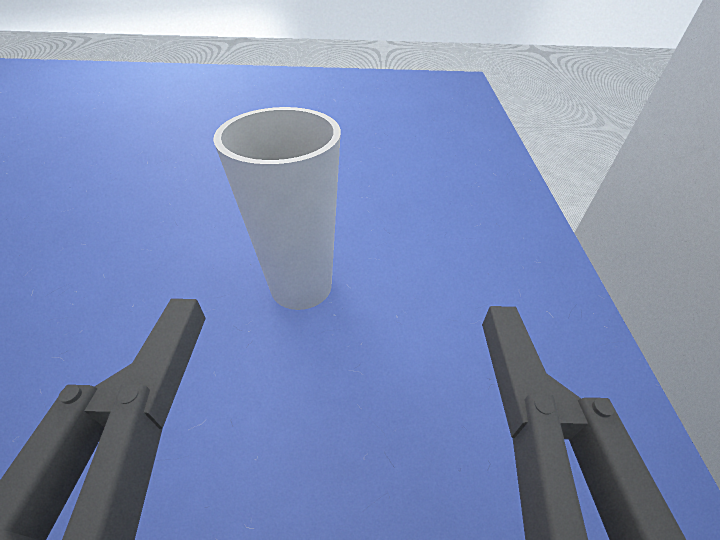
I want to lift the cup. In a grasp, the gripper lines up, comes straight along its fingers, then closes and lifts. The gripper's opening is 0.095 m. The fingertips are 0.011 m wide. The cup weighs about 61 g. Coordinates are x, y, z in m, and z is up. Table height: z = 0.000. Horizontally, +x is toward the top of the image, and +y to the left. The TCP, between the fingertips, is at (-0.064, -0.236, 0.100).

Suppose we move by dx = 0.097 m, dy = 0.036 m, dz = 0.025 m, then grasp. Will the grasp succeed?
No.
